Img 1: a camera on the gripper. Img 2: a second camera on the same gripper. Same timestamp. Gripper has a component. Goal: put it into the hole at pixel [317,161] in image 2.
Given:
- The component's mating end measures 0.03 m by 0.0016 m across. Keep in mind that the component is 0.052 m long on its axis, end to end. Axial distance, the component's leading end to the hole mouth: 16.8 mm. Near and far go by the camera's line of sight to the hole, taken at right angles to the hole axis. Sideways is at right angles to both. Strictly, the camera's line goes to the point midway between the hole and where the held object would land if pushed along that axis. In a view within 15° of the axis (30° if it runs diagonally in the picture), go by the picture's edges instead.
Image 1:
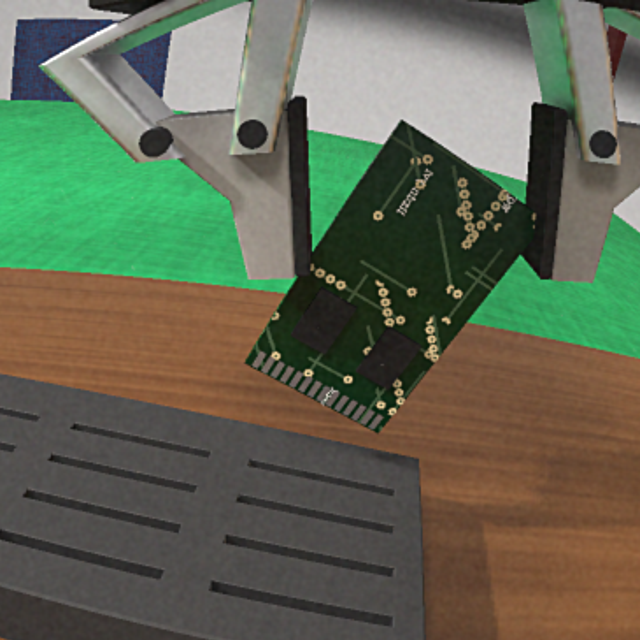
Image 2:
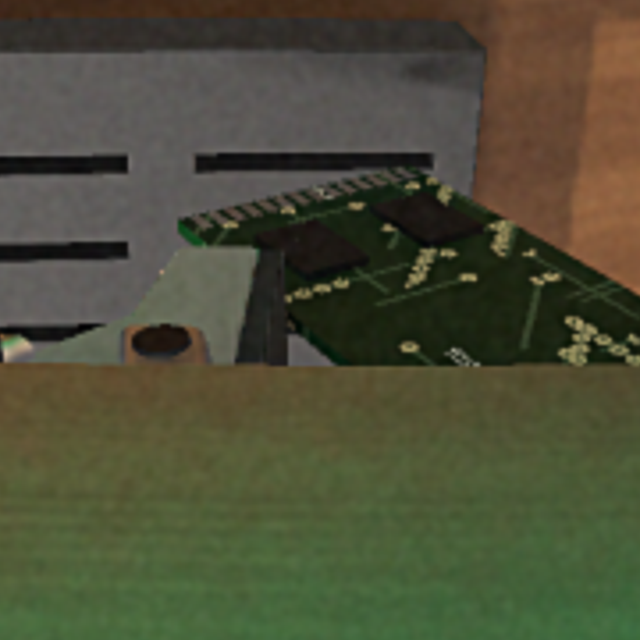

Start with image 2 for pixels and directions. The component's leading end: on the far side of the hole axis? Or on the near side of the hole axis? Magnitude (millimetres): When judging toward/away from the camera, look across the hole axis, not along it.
near side, 4.0 mm

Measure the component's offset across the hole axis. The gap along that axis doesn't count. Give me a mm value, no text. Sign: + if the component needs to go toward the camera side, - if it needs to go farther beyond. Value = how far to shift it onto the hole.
-4.0

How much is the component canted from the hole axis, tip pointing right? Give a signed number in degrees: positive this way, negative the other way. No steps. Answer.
-19

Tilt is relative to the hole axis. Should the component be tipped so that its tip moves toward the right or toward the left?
Its tip should move toward the right.

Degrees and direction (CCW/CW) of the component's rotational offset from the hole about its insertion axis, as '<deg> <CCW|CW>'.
4 CCW

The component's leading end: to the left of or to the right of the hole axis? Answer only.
left

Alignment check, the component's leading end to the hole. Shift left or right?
right

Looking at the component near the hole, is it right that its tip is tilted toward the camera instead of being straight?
Yes

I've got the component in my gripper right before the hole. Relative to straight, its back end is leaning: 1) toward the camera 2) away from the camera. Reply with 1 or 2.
2

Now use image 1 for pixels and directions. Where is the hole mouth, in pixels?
[322, 477]

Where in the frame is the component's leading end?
[313, 397]

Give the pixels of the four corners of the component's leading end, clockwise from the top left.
[245, 359], [377, 429], [378, 434], [244, 363]

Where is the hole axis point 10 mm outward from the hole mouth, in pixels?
[331, 437]

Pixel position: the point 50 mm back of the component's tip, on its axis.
[468, 181]

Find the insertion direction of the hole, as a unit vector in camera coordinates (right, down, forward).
[-0.19, 0.78, 0.60]

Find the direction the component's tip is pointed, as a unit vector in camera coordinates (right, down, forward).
[-0.52, 0.67, 0.53]

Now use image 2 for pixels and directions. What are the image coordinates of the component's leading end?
[297, 196]

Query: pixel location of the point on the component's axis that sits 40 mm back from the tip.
[515, 343]

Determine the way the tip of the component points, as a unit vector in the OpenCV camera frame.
[-0.54, -0.36, 0.76]

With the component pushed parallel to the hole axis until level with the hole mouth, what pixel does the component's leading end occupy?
[277, 147]

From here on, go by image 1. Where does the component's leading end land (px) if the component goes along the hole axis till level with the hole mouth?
[299, 466]

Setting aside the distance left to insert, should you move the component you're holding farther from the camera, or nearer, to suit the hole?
Nearer

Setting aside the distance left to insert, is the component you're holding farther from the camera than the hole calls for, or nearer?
Farther

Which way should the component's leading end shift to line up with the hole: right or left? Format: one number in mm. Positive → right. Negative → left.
5.2
